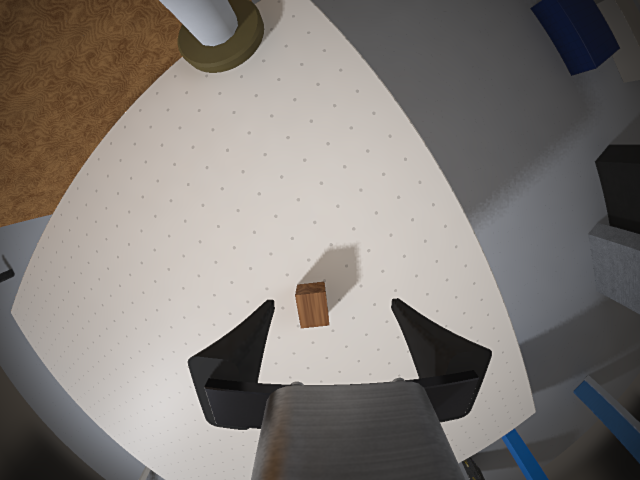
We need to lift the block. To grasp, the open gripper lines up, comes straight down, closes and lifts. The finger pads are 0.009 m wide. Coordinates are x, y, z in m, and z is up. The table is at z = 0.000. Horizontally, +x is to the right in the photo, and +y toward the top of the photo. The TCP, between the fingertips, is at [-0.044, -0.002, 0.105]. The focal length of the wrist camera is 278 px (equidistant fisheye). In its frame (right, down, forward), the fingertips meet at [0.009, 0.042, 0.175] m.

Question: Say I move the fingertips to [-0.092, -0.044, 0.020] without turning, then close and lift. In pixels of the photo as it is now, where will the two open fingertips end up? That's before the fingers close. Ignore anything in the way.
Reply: [241, 303] and [317, 305]

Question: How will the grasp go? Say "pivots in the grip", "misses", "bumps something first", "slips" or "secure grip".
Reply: bumps something first

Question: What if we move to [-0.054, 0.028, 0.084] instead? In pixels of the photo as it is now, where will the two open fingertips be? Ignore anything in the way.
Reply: [261, 250] and [372, 250]

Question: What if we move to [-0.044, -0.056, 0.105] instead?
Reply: [279, 369] and [383, 367]

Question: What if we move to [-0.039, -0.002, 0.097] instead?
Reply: [283, 299] and [394, 297]

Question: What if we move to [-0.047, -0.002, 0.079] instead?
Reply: [274, 289] and [378, 288]
